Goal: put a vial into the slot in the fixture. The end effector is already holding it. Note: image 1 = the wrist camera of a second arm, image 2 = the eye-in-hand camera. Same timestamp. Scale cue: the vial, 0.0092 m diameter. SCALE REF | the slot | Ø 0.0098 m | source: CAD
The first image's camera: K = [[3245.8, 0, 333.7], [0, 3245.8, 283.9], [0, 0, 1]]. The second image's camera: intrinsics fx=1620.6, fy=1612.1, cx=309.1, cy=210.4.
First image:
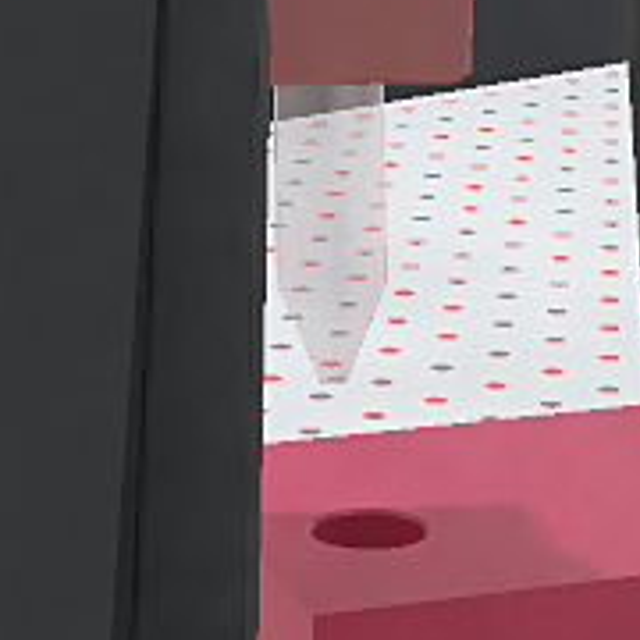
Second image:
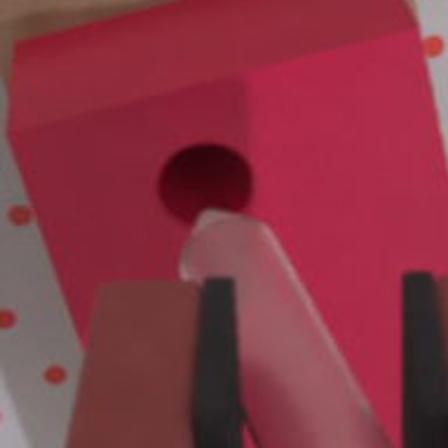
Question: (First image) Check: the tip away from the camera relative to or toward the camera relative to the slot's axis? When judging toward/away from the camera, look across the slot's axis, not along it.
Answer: toward
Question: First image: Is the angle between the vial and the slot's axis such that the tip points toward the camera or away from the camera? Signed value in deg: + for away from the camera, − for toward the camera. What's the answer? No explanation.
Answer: -9
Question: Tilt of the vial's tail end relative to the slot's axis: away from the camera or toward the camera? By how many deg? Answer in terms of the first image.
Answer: away, 9°
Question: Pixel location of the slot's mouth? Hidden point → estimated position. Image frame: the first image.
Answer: (368, 528)
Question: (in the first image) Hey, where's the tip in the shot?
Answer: (333, 381)
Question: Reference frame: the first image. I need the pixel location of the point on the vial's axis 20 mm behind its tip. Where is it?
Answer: (329, 143)
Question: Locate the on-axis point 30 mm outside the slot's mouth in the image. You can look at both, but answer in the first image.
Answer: (373, 186)
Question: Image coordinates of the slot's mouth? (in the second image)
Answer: (205, 187)
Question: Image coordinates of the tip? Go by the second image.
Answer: (210, 220)
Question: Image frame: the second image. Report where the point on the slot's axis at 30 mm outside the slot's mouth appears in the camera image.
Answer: (228, 341)
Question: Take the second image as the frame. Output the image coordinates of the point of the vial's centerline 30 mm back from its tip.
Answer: (294, 389)
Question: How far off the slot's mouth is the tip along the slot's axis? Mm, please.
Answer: 13.4 mm
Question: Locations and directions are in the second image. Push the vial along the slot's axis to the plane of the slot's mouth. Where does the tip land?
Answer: (201, 159)
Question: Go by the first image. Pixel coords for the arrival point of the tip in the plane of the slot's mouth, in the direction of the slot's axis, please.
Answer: (331, 531)
